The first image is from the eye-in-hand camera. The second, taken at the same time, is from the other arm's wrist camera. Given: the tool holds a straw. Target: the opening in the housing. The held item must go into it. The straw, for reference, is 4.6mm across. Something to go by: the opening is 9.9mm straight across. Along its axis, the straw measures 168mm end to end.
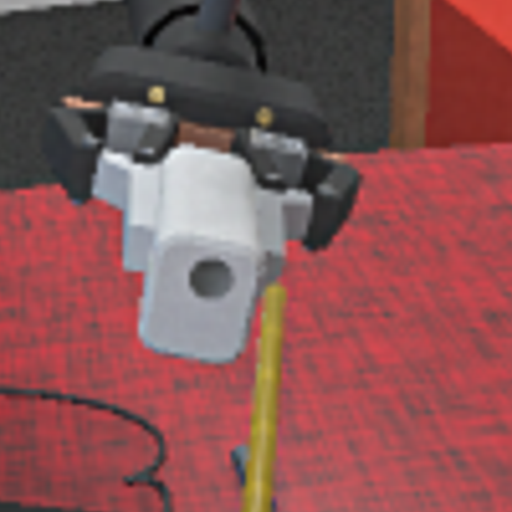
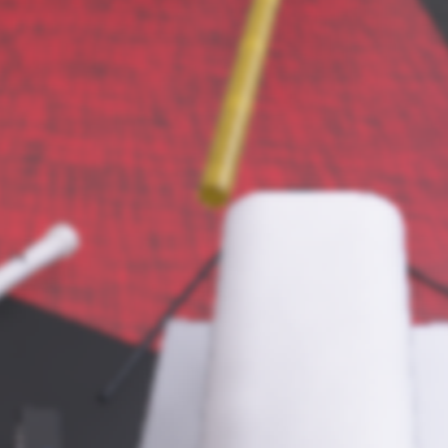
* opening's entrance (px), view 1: (211, 279)
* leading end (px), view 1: (275, 293)
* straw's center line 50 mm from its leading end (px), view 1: (265, 412)
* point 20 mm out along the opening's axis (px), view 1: (212, 315)
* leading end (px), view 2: (213, 196)
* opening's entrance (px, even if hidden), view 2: (305, 230)
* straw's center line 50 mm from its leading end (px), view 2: (258, 26)
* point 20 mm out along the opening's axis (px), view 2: (308, 140)
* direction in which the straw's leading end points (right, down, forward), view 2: [-0.10, 0.49, -0.87]
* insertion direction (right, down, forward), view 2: [-0.03, 0.54, -0.84]
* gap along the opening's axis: 4.9 mm
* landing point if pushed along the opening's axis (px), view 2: (210, 220)
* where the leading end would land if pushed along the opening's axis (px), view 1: (273, 285)

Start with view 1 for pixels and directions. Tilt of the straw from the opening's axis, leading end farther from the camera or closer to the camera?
closer

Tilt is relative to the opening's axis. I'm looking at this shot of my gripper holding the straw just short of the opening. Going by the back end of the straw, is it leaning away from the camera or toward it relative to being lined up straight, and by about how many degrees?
Away from the camera, 2°

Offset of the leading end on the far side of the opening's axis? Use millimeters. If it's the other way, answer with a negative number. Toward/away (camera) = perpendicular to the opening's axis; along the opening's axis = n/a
2.5

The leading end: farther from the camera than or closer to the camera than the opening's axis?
farther

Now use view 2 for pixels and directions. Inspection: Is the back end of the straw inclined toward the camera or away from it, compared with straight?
The back end is inclined 3° away from the camera.

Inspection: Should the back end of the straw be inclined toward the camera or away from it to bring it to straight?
The back end should be inclined 3° toward the camera.
